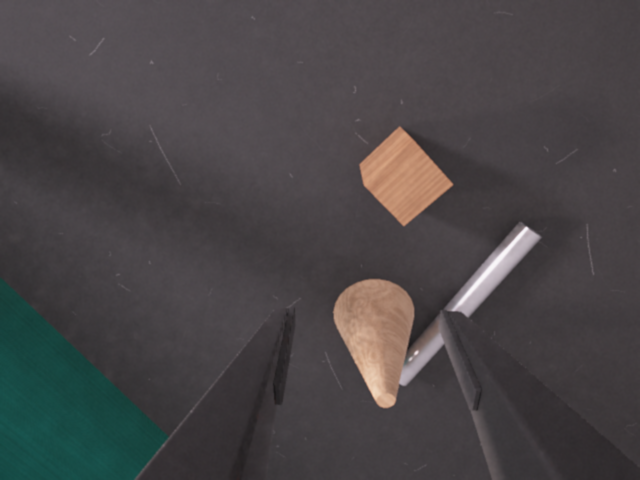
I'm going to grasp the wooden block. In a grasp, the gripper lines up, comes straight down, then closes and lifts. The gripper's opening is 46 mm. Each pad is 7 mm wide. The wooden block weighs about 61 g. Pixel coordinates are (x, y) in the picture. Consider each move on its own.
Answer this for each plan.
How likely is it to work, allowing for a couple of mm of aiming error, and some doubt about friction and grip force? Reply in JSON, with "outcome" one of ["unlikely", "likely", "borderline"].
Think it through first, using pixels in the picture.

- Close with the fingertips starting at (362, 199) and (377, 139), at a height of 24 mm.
Way in: clear.
The fingers overlap it by 38 mm from their tips.
They meet a corner or a slope.
That's too steep for friction to hold.
Answer: {"outcome": "unlikely"}

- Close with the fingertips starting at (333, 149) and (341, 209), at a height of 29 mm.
Way in: clear.
Between the pads: nothing. They close 14 mm to the side of it.
Answer: {"outcome": "unlikely"}
